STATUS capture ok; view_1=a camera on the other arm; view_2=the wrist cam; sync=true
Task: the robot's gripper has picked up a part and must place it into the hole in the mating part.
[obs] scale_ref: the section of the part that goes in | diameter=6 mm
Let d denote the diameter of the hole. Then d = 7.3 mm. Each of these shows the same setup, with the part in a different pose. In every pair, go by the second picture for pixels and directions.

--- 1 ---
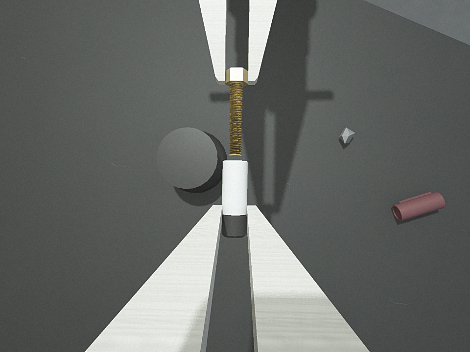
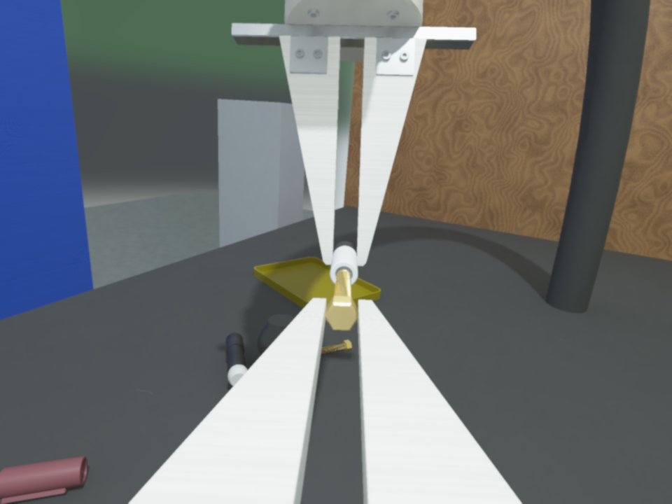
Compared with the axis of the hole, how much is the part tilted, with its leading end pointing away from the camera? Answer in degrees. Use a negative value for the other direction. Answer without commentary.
0

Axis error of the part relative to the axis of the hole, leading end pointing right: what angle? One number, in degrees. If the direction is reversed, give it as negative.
0
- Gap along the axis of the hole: 2.4 mm

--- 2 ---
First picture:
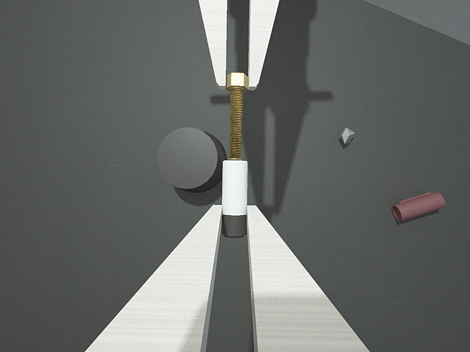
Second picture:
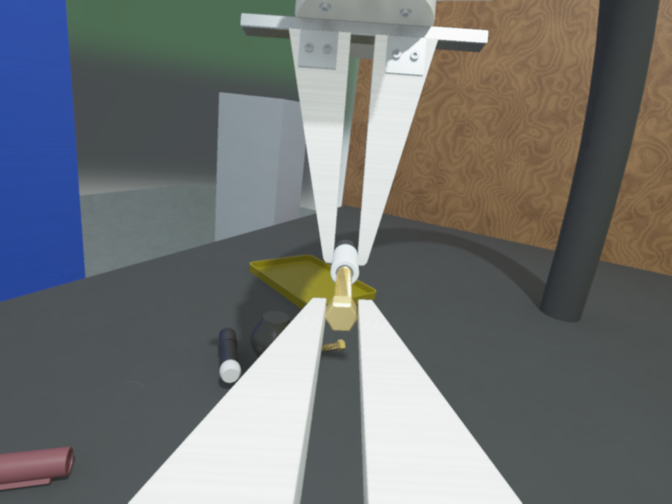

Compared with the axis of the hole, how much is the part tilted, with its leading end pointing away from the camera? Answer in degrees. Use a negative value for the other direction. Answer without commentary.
-2

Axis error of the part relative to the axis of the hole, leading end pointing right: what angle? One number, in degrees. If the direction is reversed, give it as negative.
0
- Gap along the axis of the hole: 0.5 mm

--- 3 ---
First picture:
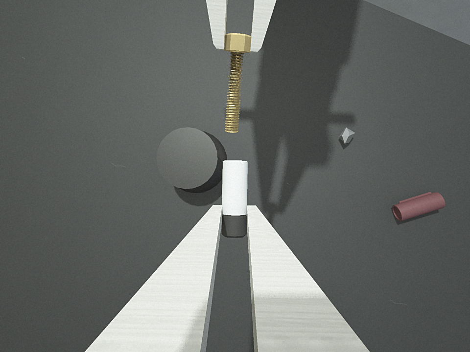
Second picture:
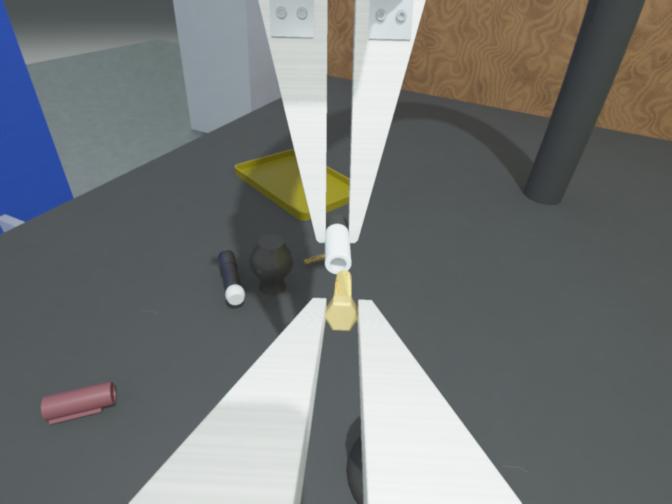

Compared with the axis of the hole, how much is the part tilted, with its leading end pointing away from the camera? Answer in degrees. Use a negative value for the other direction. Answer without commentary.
20

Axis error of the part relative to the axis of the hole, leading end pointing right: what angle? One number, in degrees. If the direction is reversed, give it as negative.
2
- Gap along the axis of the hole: 12.6 mm

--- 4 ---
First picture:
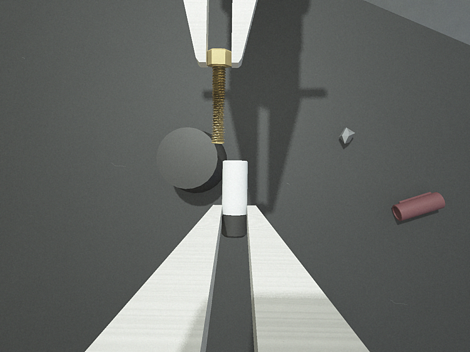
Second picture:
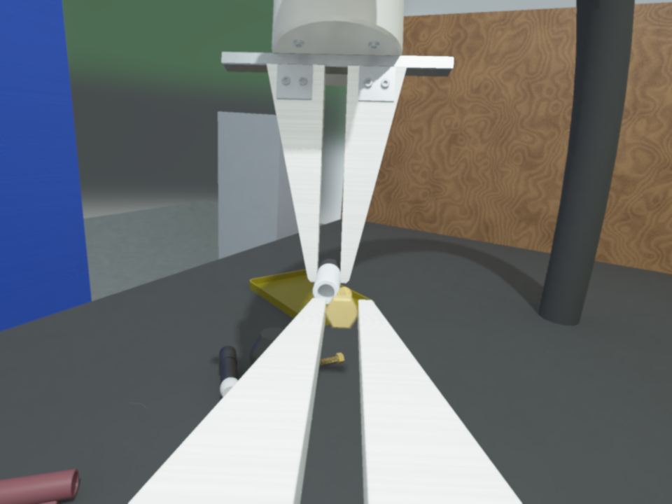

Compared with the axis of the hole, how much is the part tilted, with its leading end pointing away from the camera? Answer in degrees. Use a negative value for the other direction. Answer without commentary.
11

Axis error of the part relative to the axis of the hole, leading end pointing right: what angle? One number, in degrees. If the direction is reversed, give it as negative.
2
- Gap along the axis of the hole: 7.7 mm
